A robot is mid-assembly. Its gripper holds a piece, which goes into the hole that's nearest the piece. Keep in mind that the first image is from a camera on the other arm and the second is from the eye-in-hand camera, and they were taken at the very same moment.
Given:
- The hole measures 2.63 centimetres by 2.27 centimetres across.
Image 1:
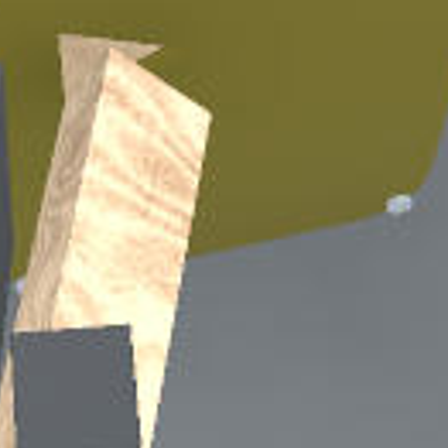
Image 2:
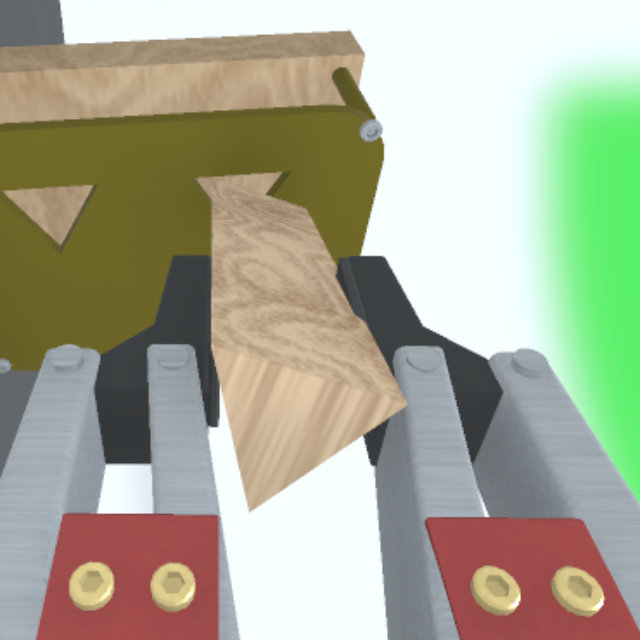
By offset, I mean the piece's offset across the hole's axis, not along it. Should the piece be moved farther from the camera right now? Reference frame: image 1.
Yes
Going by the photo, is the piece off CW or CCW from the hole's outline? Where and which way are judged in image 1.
It's off 19.5° CW.
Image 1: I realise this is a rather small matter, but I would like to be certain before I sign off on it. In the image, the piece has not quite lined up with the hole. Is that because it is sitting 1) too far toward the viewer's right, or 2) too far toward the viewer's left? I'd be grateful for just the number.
1
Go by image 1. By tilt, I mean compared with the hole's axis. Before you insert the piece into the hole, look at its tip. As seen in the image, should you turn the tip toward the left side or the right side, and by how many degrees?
The left side, 24.4 degrees
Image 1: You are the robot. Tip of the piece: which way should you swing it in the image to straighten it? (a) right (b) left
b
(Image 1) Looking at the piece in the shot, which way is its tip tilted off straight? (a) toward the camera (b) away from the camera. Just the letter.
a
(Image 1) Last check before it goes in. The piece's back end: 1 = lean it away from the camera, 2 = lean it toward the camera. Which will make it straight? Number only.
2
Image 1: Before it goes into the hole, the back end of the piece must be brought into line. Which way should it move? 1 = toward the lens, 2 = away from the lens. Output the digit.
1
